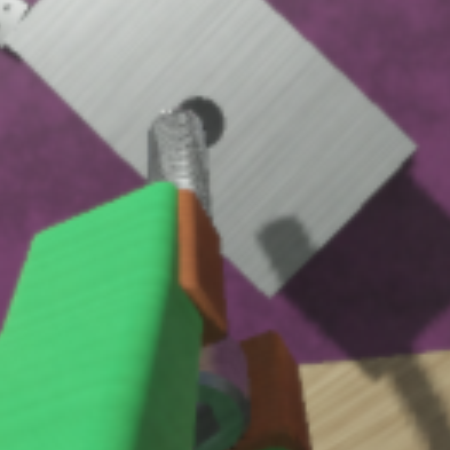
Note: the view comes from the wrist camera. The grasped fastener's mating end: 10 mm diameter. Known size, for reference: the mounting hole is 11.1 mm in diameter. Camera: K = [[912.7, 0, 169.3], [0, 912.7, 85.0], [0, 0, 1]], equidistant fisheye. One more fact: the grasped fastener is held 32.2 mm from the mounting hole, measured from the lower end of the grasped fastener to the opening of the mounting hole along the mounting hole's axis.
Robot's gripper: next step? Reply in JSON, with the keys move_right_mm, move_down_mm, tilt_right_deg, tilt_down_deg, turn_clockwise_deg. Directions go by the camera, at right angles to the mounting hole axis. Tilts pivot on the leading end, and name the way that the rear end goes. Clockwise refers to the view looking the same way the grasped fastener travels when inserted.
{"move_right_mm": -0.2, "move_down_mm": -0.4, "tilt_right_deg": -8, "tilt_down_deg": -26, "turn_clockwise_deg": 0}
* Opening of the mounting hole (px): (198, 123)
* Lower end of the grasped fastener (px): (177, 132)
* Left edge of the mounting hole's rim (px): (171, 123)
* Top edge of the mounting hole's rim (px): (198, 96)
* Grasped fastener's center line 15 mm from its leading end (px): (178, 179)
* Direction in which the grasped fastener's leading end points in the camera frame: [0.00, -0.44, 0.90]
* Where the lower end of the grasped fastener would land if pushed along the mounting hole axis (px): (199, 125)
